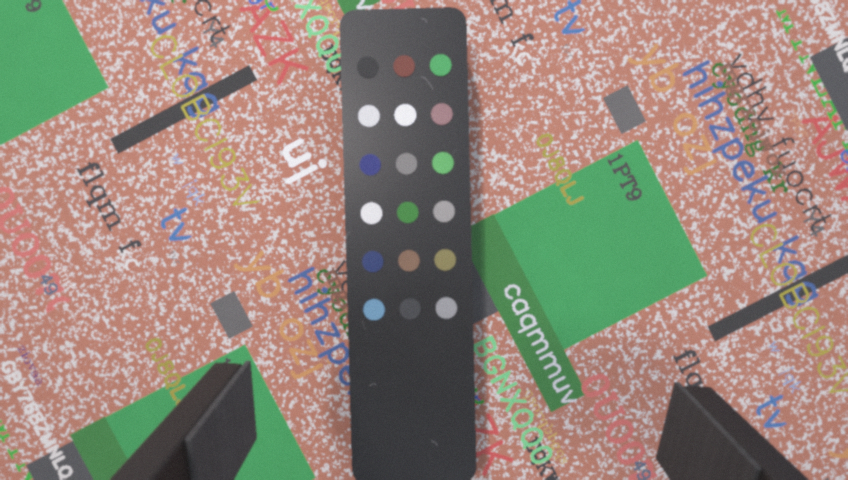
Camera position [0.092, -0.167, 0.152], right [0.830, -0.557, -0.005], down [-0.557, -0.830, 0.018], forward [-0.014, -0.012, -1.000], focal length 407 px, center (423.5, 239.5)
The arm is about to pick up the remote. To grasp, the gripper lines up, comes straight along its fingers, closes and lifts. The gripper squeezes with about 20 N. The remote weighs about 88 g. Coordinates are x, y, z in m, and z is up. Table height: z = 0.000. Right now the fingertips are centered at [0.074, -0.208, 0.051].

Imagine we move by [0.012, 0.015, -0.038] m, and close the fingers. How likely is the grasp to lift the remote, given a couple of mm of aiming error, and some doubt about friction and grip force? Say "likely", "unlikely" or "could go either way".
could go either way

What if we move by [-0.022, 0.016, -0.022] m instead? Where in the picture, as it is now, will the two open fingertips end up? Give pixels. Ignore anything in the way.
[195, 367] and [532, 384]

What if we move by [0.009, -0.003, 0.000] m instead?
[290, 390] and [700, 410]

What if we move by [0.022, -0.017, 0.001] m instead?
[364, 408] and [778, 428]

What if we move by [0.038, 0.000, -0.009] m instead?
[383, 309] and [762, 328]

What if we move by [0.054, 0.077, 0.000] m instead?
[258, 20] and [674, 39]
